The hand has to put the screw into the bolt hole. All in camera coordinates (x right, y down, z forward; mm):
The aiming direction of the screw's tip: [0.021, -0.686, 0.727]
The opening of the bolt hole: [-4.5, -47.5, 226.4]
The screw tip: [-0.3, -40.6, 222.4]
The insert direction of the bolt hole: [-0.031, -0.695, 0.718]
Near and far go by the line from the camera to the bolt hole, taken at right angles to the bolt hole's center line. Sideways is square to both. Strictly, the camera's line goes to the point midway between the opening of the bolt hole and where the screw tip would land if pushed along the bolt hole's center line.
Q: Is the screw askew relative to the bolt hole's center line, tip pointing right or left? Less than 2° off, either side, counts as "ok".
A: Right

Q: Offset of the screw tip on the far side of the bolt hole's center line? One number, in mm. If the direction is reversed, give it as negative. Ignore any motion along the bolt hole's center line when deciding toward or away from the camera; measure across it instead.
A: 2

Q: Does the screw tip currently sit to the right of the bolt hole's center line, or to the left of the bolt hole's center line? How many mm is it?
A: 4 mm right

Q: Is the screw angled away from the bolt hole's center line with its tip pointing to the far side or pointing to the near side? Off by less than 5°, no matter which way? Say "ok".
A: ok
